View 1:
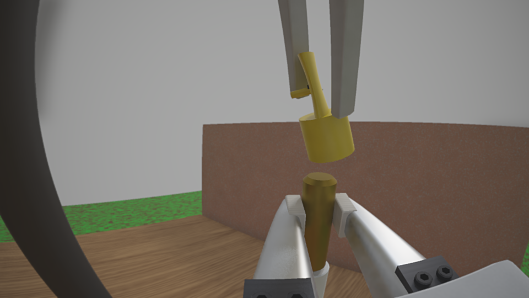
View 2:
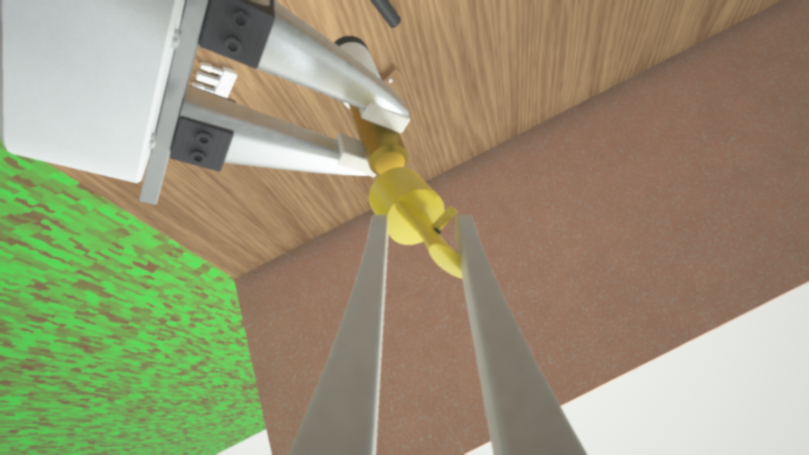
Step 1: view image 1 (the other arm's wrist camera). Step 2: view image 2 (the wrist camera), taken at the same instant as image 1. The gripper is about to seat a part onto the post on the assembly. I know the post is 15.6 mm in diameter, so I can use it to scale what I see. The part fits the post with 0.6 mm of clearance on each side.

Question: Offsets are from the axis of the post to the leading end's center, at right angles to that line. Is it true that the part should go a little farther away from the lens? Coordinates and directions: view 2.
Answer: No
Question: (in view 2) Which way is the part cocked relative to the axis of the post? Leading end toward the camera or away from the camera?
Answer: Away
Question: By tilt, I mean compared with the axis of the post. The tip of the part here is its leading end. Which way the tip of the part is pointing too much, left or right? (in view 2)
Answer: It points too much to the left.
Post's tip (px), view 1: (320, 176)
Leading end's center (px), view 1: (331, 153)
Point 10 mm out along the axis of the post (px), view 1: (321, 154)
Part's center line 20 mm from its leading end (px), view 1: (321, 110)
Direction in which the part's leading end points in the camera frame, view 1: [0.28, 0.93, 0.23]
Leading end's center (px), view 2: (396, 193)
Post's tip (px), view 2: (390, 164)
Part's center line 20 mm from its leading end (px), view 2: (417, 219)
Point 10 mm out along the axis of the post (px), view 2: (396, 182)
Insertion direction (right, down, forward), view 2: [-0.26, -0.73, 0.63]
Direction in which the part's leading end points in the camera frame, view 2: [-0.37, -0.50, 0.78]
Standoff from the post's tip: 9.6 mm
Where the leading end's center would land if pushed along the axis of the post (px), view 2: (389, 176)
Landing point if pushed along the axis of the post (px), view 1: (330, 174)
